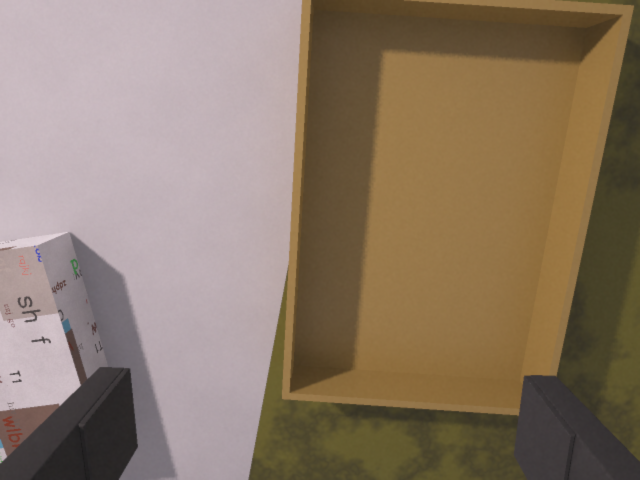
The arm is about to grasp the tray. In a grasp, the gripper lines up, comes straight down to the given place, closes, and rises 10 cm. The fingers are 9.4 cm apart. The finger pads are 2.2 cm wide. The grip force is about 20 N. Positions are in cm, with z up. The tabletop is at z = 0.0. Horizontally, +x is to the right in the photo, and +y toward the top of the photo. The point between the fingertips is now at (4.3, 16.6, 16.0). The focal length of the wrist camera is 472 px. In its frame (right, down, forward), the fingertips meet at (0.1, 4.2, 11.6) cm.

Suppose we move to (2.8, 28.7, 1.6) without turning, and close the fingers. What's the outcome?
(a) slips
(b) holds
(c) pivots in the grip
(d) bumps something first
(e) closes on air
d
